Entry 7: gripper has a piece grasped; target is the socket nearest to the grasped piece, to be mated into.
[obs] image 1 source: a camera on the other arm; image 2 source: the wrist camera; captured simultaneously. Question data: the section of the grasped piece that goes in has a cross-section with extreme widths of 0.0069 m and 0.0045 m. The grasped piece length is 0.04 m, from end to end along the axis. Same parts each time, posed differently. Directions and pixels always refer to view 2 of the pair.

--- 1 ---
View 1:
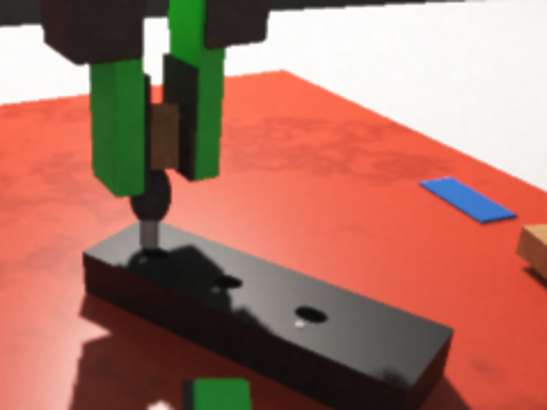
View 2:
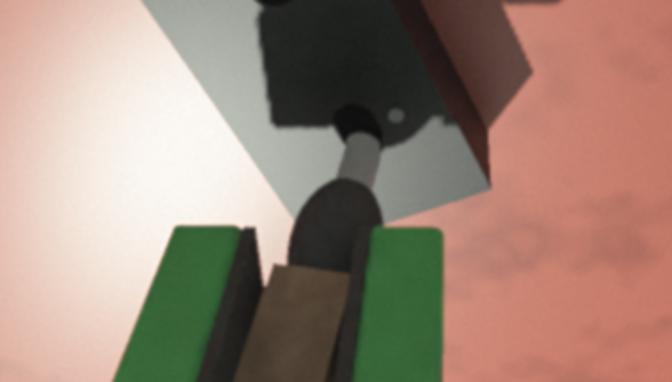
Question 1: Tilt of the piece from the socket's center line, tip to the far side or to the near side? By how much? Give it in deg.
17° to the near side
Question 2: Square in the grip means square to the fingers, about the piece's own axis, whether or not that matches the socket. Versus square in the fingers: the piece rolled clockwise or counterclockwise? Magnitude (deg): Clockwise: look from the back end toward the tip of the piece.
1° counterclockwise
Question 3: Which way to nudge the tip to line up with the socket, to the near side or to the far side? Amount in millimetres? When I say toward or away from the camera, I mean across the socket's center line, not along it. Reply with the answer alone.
2.3 mm to the near side
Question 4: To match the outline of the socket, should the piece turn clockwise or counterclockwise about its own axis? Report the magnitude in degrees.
23° counterclockwise
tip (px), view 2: [364, 148]

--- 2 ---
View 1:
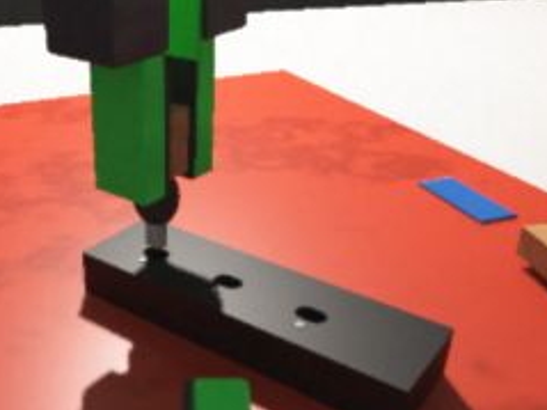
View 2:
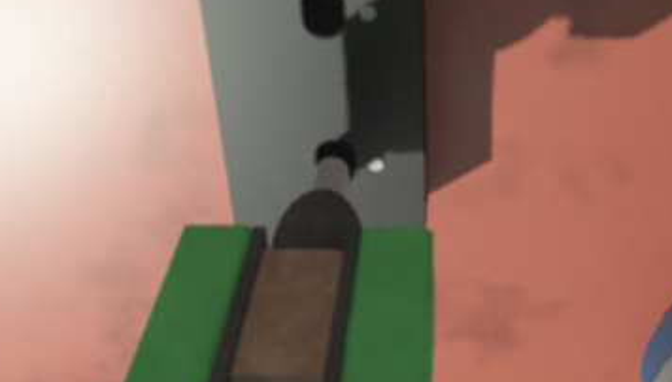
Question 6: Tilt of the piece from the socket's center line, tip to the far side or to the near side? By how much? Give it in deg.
0°
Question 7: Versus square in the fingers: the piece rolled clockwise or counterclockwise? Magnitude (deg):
0°
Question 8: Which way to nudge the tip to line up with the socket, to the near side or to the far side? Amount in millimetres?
0.0 mm
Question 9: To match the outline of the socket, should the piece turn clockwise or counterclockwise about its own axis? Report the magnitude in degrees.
0°
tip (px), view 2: [333, 176]

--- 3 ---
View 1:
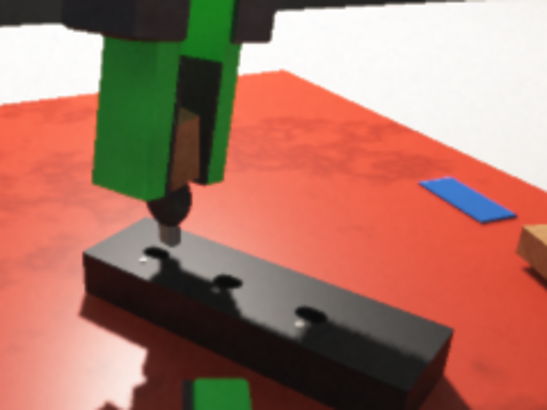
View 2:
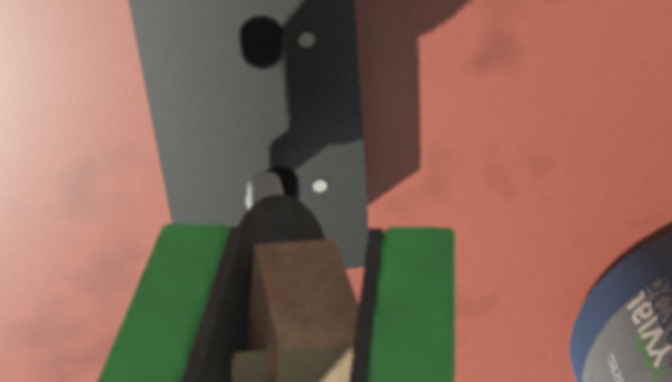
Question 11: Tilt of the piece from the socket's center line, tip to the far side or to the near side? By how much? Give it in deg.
5° to the far side
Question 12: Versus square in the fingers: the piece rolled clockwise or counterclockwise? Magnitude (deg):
9° clockwise
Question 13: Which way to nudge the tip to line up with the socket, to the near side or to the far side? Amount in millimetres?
3.0 mm to the far side
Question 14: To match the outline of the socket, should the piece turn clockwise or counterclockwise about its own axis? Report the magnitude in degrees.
10° counterclockwise
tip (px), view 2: [262, 191]

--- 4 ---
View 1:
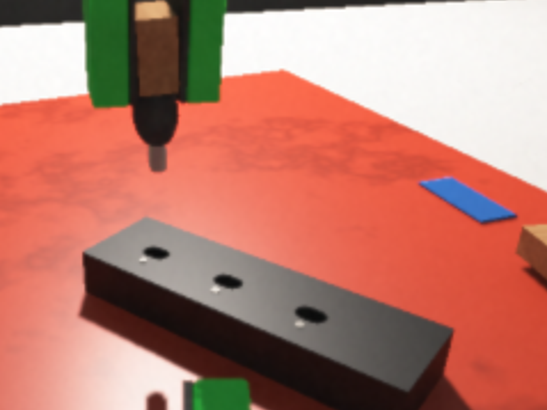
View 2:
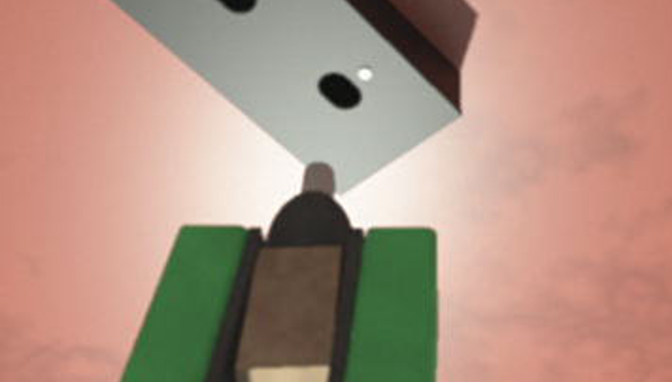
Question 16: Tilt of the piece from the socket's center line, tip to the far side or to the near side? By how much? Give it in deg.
4° to the far side
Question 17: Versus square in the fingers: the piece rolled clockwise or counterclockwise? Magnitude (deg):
0°
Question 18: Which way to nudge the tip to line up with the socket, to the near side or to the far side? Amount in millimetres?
4.3 mm to the far side
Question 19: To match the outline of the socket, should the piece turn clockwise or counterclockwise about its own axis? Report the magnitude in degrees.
40° counterclockwise
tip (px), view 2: [319, 180]

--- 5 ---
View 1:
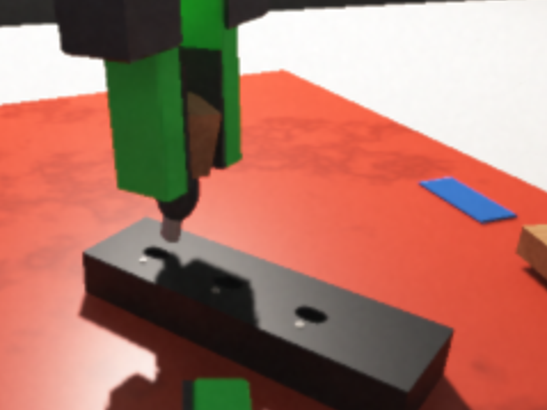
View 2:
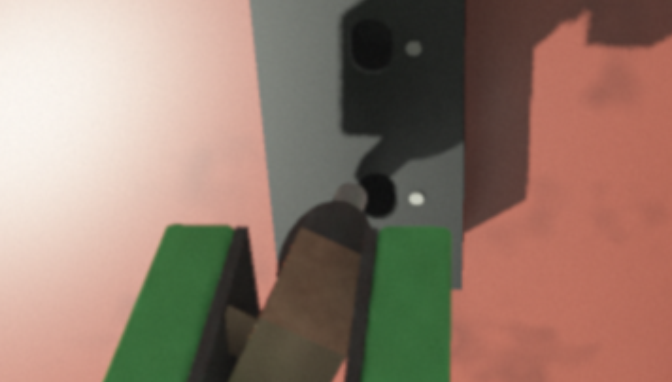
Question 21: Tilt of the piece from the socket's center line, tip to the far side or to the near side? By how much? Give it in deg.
8° to the far side
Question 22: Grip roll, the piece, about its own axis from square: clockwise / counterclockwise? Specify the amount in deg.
25° clockwise
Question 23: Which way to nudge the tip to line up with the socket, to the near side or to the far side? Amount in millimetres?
1.2 mm to the far side
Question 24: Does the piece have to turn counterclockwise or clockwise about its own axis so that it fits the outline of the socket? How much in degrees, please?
25° counterclockwise
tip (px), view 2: [347, 202]
